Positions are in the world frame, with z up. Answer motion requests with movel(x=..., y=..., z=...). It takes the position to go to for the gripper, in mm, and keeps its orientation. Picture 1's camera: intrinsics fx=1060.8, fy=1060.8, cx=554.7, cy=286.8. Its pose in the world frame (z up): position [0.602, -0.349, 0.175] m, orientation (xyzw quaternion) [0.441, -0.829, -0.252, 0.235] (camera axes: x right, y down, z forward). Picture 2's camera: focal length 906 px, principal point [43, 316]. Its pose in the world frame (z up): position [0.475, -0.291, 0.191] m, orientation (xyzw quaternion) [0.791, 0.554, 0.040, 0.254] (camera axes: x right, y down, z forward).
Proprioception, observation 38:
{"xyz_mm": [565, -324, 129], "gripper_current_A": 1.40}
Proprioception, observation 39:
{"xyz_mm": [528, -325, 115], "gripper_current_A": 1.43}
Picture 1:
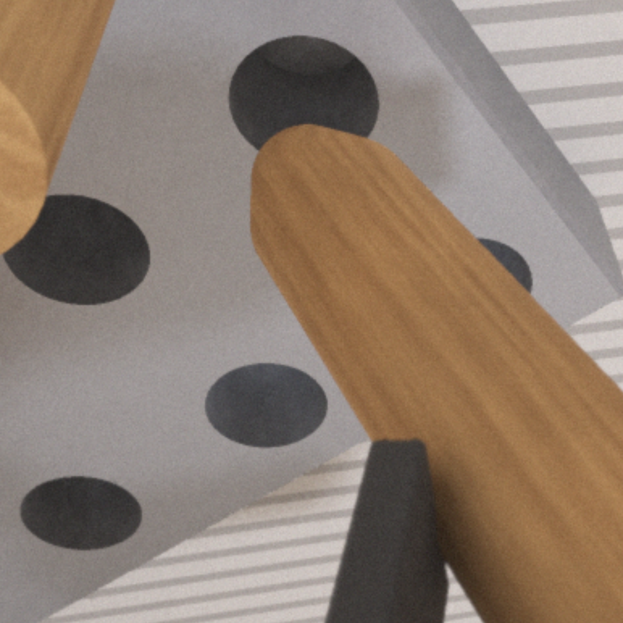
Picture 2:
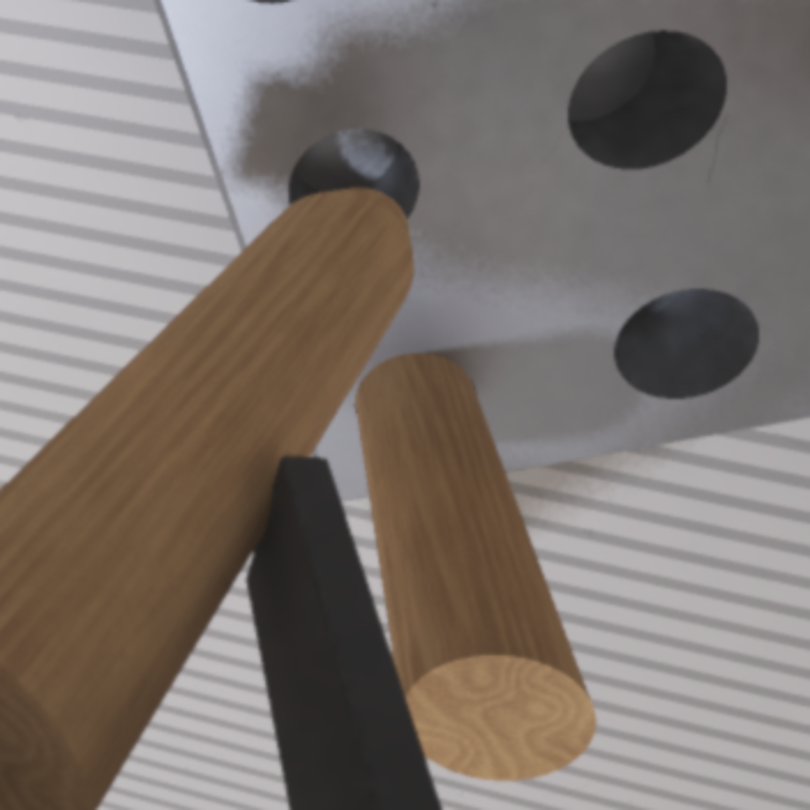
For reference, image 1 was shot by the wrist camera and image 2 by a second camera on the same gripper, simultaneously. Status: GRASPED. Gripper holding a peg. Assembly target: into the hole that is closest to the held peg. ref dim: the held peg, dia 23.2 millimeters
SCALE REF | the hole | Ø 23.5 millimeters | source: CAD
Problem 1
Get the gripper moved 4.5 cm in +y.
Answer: movel(x=528, y=-280, z=115)
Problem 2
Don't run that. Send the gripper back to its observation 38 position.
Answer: movel(x=565, y=-324, z=129)
